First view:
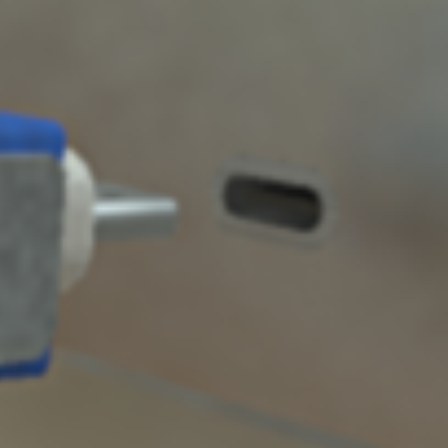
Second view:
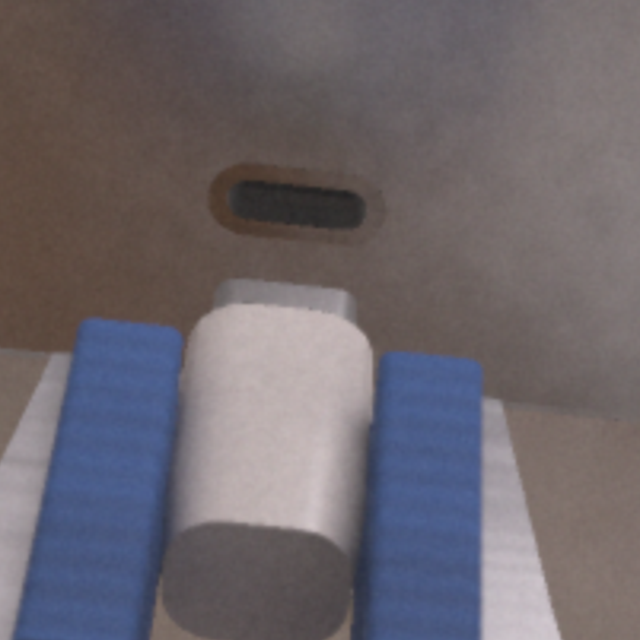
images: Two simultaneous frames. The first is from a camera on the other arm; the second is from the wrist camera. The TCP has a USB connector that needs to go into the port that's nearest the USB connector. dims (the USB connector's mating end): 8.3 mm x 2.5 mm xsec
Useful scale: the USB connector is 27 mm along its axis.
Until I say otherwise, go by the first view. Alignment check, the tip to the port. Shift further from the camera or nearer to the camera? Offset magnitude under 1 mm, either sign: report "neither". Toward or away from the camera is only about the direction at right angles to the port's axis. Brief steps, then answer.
The first view: tip at [133, 209], port at [272, 202]
The second view: tip at [286, 299], port at [297, 204]
Let g be the gap along the axis, d the offset away from the first view's camera, and s the offset downward in the first view
s ≈ 0.0 mm
In the first view it looks 7.9 mm out along the axis: 0.72 g + 0.7 d = 7.9
In the second view it looks -0.1 mm across the axis (right is positive): -0.98 d + 0.18 s = -0.1
Solving: g = 10.9 mm, d = 0.1 mm
Answer: neither
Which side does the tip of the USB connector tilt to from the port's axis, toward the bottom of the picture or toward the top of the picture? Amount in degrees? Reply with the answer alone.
0 degrees
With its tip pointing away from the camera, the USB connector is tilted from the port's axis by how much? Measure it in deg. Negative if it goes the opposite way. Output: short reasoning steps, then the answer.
If it were straight, the USB connector would be seen about 49° from end-on
It's seen about 49° from end-on
Its back end leans 49 - 49 = 0°
Answer: 0
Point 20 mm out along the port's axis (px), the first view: [11, 215]
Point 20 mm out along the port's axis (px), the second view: [278, 385]
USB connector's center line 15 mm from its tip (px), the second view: [271, 446]
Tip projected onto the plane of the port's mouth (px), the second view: [296, 204]
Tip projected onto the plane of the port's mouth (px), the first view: [271, 202]
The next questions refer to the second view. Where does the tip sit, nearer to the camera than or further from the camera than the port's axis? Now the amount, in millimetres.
0.0 mm
